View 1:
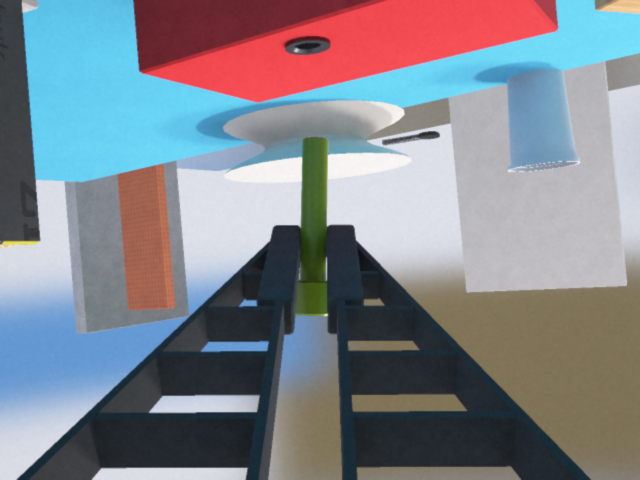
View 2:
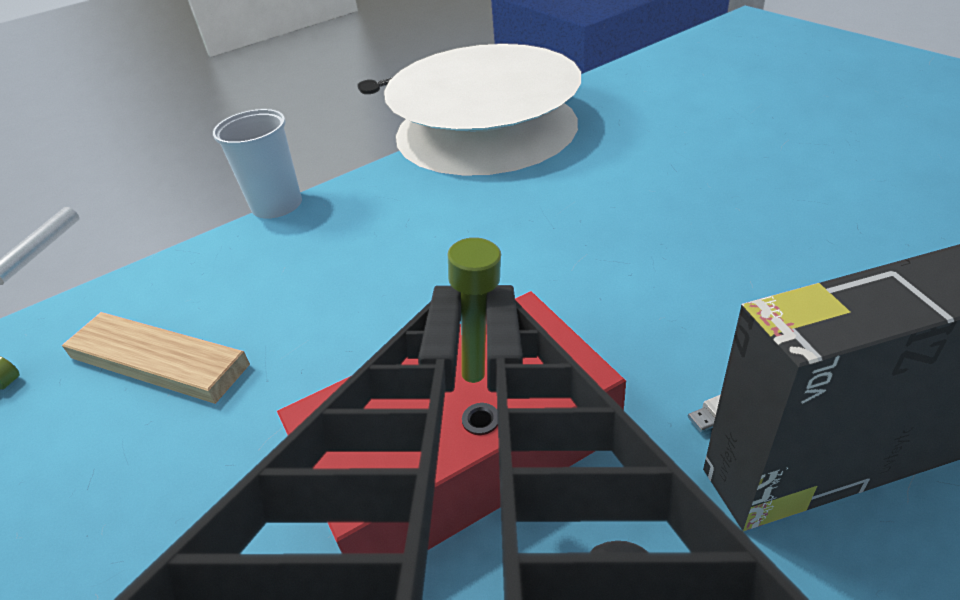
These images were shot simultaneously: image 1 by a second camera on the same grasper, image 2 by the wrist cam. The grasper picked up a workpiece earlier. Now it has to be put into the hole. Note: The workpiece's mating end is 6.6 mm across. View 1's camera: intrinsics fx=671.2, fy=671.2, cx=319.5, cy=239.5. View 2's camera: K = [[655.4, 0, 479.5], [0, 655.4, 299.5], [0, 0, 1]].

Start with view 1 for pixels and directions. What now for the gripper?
Swing the workpiece's rear end 6° to the right, pivoting on its tip. Shift the workpiece 4.0 mm further from the camera. Then guide it straight in.
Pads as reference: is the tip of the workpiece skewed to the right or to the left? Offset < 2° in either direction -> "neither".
neither
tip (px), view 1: [315, 139]
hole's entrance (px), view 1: [307, 48]
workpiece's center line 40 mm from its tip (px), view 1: [312, 299]
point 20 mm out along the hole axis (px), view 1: [314, 125]
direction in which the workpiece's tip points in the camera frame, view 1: [0.02, -1.00, 0.03]
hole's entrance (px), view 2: [480, 417]
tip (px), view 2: [473, 374]
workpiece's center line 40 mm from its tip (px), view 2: [474, 263]
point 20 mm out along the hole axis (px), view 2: [474, 374]
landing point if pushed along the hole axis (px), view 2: [481, 427]
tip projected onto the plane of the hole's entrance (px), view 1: [306, 43]
